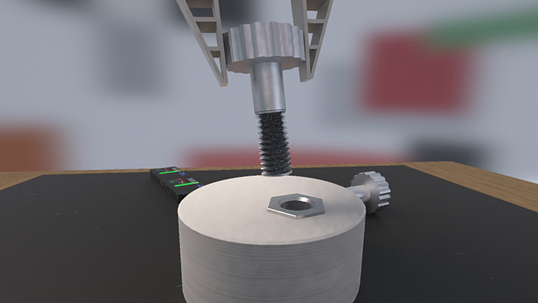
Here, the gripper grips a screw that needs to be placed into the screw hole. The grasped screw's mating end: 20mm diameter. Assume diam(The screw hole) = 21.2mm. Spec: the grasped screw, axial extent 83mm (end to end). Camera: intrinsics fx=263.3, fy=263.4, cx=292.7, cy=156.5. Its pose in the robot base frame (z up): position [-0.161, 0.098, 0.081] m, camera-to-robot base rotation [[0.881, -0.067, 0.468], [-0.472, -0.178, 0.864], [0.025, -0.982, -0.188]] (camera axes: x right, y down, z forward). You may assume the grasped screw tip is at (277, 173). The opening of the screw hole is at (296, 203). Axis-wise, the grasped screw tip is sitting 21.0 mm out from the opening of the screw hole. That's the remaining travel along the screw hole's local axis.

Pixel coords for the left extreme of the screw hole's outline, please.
(280, 202)
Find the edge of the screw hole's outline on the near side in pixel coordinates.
(296, 209)
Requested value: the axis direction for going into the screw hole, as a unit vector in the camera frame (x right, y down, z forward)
[-0.03, 0.98, 0.19]
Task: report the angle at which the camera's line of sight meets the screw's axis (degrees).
78.5
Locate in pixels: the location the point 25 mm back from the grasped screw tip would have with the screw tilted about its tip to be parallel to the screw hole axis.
(277, 134)
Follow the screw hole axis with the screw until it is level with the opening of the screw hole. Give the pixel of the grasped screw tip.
(276, 205)
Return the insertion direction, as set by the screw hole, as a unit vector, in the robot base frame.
[0.00, 0.00, -1.00]
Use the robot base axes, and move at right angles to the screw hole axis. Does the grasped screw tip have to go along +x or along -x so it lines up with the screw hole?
+x
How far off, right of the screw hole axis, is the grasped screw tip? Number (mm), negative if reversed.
-12.9
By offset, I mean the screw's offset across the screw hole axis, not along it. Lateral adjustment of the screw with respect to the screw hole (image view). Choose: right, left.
Right
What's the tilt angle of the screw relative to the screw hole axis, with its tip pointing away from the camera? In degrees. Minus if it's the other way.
-2.7
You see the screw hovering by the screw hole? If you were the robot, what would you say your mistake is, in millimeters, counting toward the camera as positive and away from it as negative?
+4.4 mm
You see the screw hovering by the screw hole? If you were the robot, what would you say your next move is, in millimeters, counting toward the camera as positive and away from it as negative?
-4.4 mm
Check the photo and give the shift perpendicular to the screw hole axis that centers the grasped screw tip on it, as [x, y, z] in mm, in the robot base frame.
[13.5, -2.0, 0.0]
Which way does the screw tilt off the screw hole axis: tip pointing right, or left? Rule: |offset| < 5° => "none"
Right
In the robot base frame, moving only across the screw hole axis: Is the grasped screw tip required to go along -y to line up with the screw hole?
Yes
